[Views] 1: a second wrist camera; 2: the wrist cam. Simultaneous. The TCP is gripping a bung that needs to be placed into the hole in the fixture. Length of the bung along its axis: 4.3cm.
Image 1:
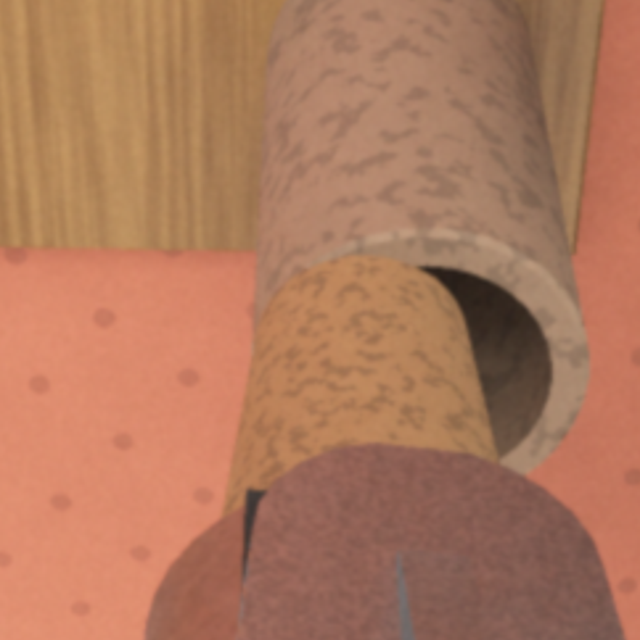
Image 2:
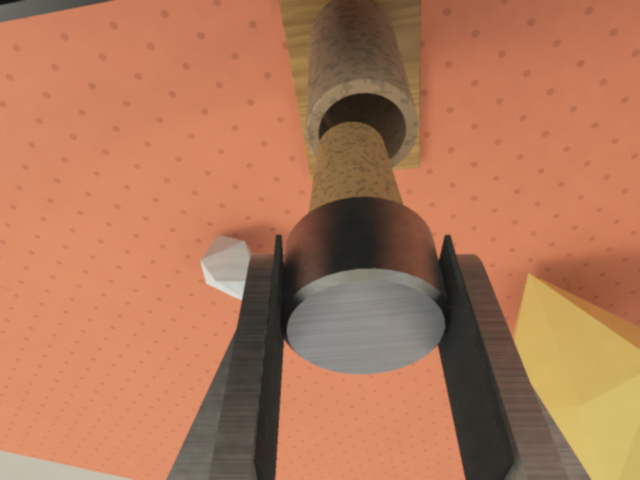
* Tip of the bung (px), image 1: (361, 347)
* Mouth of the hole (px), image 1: (420, 379)
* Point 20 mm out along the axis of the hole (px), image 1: (433, 582)
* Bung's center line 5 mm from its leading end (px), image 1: (362, 392)
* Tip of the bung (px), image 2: (351, 151)
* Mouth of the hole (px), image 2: (362, 133)
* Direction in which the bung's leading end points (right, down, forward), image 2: [0.00, -0.69, 0.72]
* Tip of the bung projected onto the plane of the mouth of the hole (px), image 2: (351, 151)
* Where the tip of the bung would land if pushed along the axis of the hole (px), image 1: (361, 345)
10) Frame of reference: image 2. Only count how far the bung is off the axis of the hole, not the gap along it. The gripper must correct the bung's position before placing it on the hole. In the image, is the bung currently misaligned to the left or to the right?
To the left
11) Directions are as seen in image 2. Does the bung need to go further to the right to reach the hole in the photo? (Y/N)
Y
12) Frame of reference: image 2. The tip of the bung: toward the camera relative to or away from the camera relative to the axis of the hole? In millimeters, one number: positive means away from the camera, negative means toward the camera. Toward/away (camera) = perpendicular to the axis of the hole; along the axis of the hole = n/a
4
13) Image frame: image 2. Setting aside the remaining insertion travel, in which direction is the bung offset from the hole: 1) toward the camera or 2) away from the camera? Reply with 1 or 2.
2
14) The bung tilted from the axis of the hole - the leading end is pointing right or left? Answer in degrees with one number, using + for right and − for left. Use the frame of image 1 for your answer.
0
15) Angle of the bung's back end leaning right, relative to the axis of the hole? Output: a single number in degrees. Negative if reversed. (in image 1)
0
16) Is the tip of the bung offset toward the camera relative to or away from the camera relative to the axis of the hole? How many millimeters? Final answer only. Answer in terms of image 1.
Toward, 3 mm
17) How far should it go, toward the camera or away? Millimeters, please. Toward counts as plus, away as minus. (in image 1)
-3 mm
